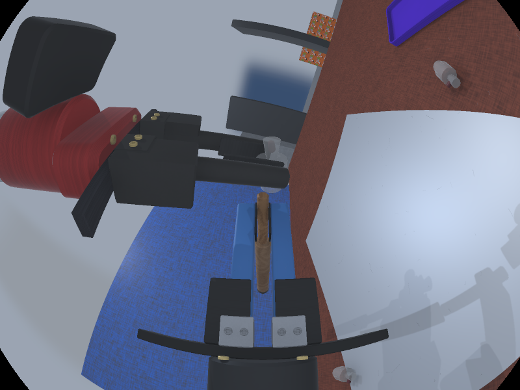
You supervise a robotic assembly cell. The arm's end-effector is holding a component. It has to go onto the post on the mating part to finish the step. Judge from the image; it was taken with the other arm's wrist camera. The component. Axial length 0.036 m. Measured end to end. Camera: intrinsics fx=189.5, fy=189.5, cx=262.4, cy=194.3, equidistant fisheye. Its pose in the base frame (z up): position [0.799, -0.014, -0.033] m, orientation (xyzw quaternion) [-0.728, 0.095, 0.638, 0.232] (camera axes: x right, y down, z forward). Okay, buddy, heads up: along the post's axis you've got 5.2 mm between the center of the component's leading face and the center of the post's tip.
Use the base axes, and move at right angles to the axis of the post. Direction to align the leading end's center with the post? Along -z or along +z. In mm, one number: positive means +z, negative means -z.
6
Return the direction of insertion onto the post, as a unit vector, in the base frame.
[-0.87, -0.44, -0.22]
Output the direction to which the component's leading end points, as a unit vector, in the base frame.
[-0.88, -0.42, -0.23]
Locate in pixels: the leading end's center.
(271,187)
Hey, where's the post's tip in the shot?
(262,194)
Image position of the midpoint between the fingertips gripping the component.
(275,162)
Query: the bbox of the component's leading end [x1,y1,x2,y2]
[261, 181, 281, 193]
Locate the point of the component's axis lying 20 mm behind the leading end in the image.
(271,162)
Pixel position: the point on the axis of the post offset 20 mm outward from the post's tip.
(262,170)
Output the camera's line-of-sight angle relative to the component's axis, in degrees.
55.1
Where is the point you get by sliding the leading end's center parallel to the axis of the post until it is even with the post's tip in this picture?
(271,193)
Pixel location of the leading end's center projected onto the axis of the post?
(262,188)
